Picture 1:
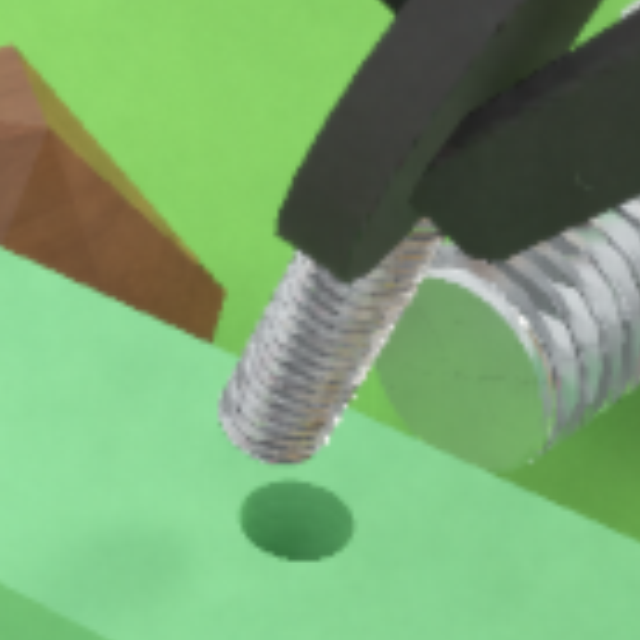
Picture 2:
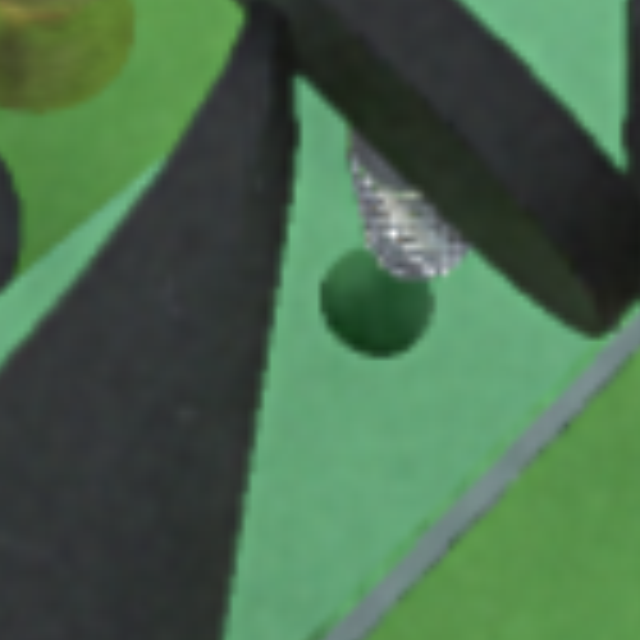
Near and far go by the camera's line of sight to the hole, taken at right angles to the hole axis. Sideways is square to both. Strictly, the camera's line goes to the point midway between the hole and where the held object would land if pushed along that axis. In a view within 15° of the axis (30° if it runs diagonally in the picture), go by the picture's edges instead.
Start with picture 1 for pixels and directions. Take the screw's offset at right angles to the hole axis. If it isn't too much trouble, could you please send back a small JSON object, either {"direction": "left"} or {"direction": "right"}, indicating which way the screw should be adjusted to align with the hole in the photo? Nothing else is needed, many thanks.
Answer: {"direction": "right"}
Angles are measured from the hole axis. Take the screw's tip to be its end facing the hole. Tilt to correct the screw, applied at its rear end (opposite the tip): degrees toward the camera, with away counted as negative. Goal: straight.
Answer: -7°
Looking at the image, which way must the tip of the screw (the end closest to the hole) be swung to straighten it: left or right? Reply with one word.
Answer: right
